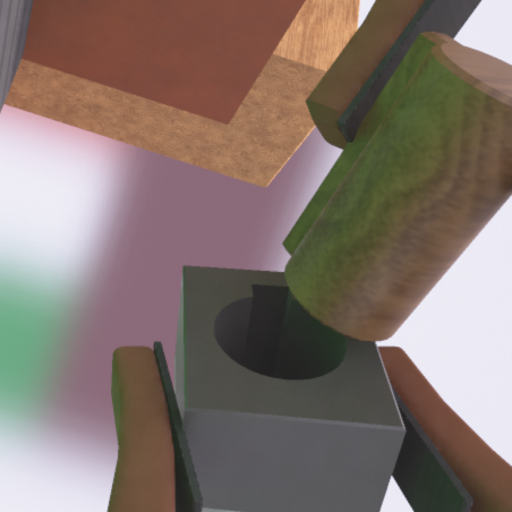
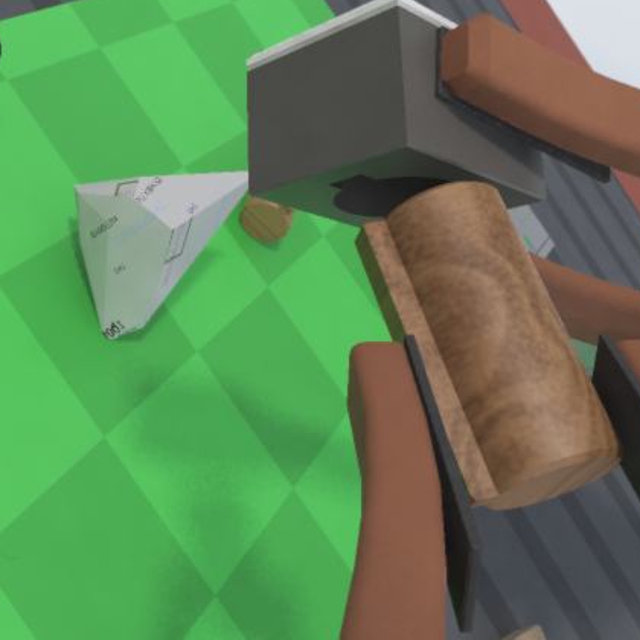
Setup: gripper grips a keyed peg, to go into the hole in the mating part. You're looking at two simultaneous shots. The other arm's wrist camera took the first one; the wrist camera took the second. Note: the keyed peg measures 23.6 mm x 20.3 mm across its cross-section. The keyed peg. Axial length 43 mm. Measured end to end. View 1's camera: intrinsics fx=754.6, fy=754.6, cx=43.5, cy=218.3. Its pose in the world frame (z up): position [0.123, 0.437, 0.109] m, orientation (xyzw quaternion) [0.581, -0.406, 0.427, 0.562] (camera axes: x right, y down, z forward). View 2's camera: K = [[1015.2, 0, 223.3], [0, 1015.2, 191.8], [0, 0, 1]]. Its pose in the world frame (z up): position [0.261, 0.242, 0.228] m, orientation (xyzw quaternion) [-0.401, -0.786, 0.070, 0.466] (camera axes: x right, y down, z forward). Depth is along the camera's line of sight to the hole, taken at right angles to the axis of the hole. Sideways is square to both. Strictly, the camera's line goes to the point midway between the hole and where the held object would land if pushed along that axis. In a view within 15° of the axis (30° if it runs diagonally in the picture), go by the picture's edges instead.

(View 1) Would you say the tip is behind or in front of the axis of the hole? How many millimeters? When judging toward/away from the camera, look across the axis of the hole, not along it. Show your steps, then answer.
View 1: tip at [337, 299], hole at [278, 334]
View 2: tip at [435, 215], hole at [399, 198]
Let g be the gap along the axis, d the offset away from view 1's camera, and s the offset to the right in view 1
s ≈ 8.0 mm
In view 1 it looks 7.9 mm out along the axis: 0.78 g + 0.63 d - 0.02 s = 7.9
In view 2 it looks 3.0 mm out along the axis: 0.95 g - 0.28 d - 0.11 s = 3.0
Solving: g = 5.8 mm, d = 5.7 mm
So: Behind, 5.7 mm
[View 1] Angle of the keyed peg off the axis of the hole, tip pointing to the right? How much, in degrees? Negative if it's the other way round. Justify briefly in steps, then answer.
Tip at [337, 299]
30 mm back along its center line: [445, 156]
If it were straight, that would be at [373, 139]
The difference has a component of 75.1 px to the right
At about 7.42 px/mm, that's 75.1 / 7.42 = 10.1 mm
Its rear end leans asin(10.1 / 30) = 20° that way, so its tip points to the left
So: -20
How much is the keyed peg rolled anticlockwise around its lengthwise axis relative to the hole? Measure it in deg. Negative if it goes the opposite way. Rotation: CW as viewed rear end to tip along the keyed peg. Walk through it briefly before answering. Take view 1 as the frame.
Across its tip, its midline runs from [298, 256] to [381, 348]
Matched to the hole, that would run from [327, 261] to [349, 343]
So it's rolled about 33° anticlockwise
So: 33
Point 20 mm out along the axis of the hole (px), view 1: [296, 237]
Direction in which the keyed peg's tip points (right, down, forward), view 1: [-0.31, 0.76, 0.56]
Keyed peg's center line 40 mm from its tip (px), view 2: [544, 460]
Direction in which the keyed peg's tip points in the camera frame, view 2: [-0.26, -0.82, 0.51]
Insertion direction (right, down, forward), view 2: [-0.01, -0.95, 0.31]
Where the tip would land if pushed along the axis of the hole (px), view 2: [432, 180]
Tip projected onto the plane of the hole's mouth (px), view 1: [331, 326]
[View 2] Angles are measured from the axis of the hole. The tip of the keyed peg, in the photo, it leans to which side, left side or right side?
left
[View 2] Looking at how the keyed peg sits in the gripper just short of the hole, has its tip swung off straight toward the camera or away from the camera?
Its tip has swung 10° away from the camera.
